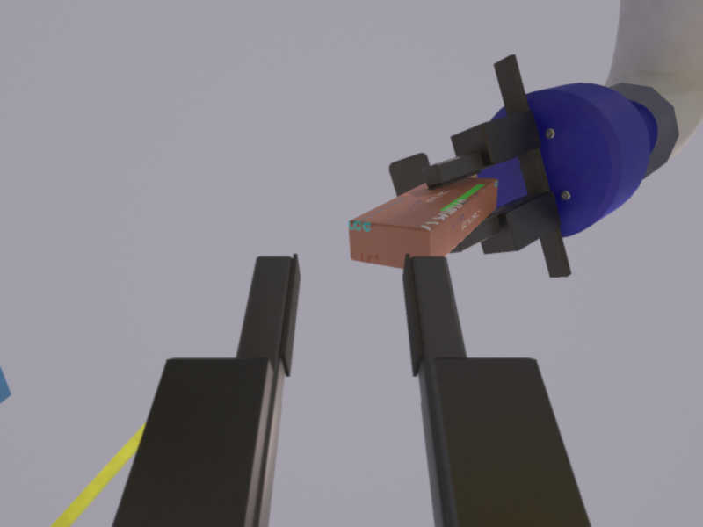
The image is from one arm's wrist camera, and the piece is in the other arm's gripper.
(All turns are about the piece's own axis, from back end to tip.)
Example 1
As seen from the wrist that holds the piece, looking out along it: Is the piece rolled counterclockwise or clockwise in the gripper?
Counterclockwise
